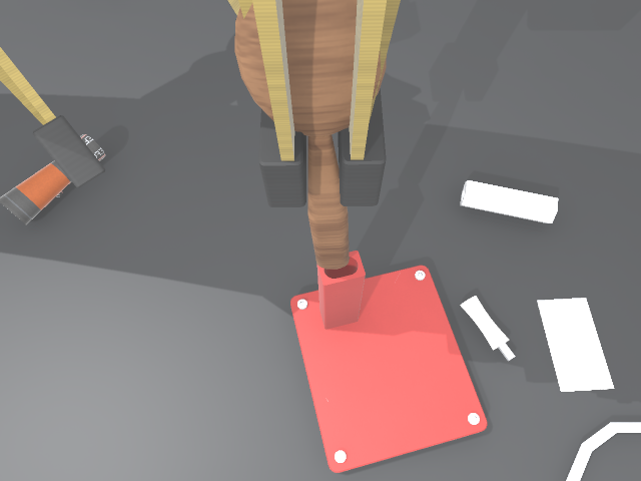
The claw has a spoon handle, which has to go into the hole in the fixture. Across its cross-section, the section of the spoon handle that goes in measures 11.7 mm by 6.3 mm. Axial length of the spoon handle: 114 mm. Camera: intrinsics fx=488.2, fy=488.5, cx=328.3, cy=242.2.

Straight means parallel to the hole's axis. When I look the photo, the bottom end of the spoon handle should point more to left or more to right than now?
left
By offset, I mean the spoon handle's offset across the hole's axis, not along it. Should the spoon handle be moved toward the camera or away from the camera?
away from the camera
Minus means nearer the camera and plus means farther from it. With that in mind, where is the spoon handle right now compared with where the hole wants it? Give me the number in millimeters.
-1 mm
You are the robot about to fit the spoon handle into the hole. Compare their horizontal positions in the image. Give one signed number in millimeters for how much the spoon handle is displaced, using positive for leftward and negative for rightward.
+3 mm
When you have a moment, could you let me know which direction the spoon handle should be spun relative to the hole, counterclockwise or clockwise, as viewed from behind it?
Counterclockwise
